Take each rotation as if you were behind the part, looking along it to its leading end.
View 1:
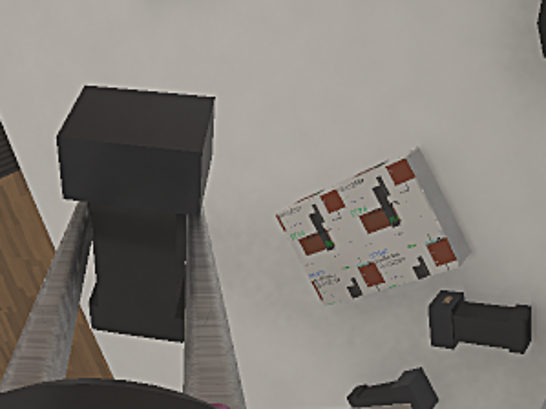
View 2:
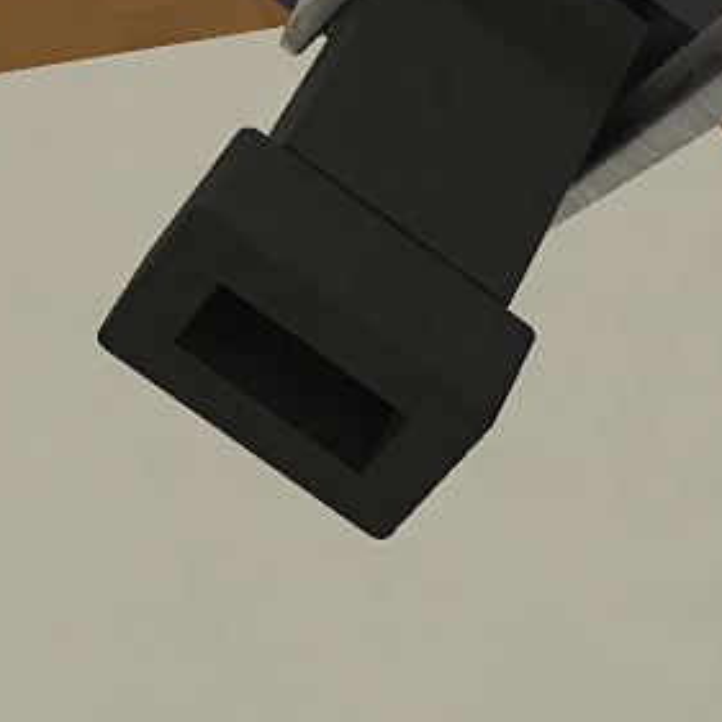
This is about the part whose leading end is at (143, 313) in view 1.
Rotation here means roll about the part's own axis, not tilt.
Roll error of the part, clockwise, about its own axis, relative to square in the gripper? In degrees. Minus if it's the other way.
8
